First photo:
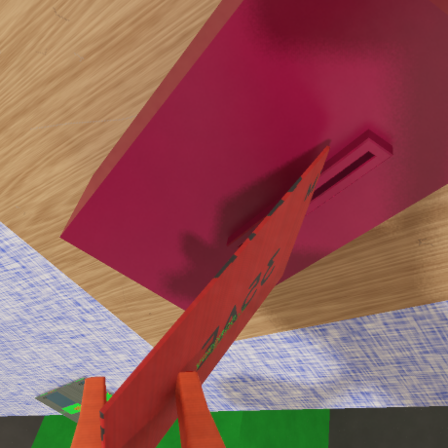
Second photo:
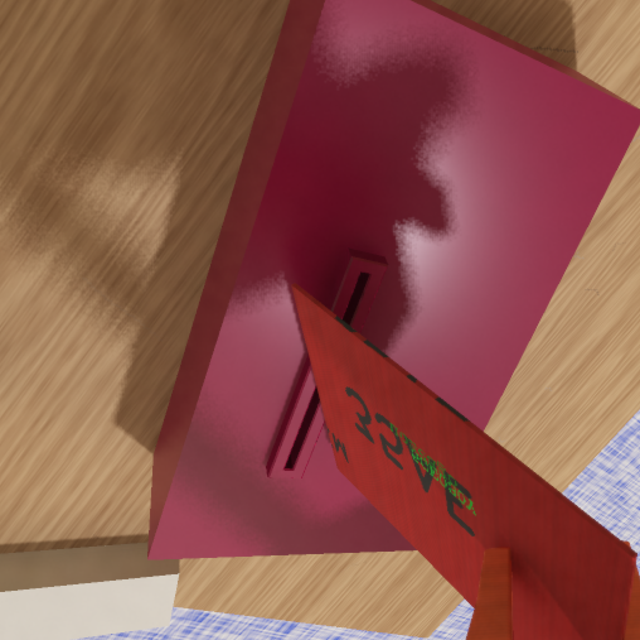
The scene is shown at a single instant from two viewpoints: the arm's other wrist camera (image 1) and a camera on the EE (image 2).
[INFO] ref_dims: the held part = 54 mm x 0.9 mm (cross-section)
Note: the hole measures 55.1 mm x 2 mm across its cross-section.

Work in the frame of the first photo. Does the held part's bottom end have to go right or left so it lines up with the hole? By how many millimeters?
1.6 mm left
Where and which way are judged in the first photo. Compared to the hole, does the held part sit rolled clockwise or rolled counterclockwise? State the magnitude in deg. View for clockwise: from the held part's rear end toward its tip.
28° counterclockwise
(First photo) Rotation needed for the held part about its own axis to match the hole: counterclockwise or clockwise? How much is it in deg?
28° clockwise
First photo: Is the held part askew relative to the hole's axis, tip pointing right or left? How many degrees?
21° right
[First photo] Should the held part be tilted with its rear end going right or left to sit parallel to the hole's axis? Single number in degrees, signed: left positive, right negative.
-21
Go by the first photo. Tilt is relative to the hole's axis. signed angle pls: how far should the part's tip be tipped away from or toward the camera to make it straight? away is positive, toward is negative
-5°
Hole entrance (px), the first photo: [297, 207]
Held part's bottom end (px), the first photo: [302, 218]
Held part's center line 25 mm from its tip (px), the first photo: [260, 272]
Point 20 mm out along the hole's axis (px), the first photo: [291, 260]
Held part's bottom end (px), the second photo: [318, 385]
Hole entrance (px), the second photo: [324, 377]
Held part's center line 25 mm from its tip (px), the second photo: [383, 445]
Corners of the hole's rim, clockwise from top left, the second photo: [360, 274], [369, 276], [293, 468], [284, 468]
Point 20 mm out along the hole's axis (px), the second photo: [339, 437]
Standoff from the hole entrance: 3.0 mm
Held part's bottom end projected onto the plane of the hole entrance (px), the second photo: [316, 376]
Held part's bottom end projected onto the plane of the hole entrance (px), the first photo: [303, 210]
